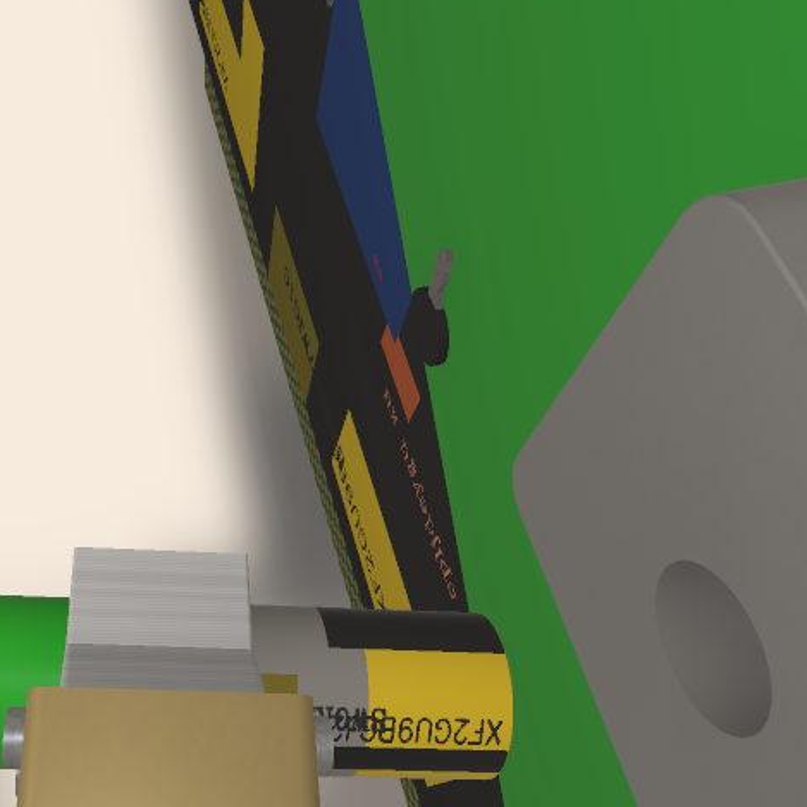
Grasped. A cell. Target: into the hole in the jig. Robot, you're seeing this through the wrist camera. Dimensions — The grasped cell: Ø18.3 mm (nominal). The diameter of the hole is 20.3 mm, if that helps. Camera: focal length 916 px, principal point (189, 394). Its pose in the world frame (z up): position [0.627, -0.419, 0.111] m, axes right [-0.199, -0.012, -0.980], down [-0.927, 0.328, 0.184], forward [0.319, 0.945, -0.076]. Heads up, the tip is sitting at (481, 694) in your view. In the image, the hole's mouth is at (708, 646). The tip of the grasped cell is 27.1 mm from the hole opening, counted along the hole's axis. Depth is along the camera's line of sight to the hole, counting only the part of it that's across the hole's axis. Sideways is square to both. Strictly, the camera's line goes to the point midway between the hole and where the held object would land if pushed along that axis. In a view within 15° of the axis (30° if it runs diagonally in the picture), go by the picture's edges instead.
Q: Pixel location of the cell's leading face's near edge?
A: (515, 688)
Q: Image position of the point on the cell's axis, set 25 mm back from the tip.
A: (267, 687)
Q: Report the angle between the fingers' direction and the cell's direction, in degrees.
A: 90
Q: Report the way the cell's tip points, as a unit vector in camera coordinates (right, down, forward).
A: [1.00, 0.06, 0.08]
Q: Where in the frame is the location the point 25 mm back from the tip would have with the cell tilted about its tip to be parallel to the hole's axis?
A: (271, 740)
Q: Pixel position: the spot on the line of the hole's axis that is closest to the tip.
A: (485, 695)
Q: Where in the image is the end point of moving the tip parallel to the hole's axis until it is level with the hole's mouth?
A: (701, 646)
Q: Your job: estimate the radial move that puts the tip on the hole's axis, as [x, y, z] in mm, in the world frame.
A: [-0.2, -1.2, 0.0]
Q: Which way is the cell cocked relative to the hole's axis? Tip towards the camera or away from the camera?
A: Away
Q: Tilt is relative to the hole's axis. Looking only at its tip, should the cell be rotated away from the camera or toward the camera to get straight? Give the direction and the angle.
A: Toward the camera, 5°
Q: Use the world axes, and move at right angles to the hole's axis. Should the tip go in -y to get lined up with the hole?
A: Yes
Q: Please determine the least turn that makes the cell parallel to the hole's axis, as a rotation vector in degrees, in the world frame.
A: [-5, -13, 0]
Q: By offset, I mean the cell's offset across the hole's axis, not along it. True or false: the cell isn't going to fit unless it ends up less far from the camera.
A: True
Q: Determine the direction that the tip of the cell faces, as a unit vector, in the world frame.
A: [-0.22, 0.08, -0.97]
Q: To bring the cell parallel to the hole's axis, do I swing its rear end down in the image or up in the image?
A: Down
